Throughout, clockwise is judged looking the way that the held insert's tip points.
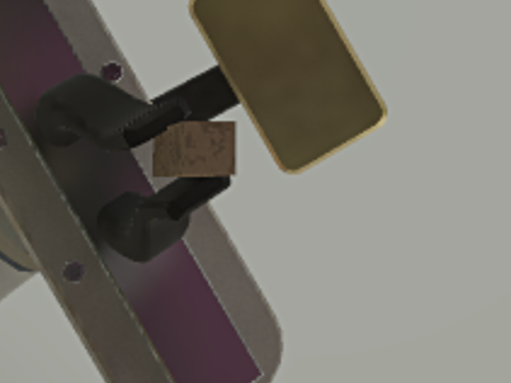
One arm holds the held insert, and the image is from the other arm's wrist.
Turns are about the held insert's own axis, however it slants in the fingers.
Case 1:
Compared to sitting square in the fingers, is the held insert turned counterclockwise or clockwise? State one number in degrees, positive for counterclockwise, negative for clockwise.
31.8
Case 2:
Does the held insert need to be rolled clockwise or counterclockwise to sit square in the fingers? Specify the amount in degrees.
Clockwise, 31.8°
